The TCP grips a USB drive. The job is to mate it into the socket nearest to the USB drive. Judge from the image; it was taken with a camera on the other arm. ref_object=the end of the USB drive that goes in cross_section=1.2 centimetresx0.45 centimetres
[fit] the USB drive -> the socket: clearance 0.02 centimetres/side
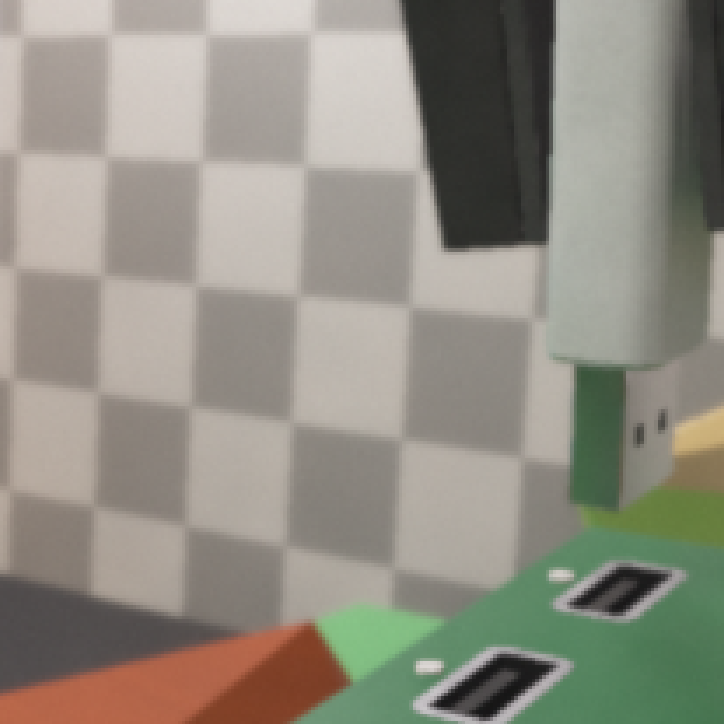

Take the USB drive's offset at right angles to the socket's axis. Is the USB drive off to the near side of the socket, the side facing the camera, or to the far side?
far
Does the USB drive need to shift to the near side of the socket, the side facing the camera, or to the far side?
near
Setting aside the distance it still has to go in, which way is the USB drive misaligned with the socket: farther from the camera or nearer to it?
Farther
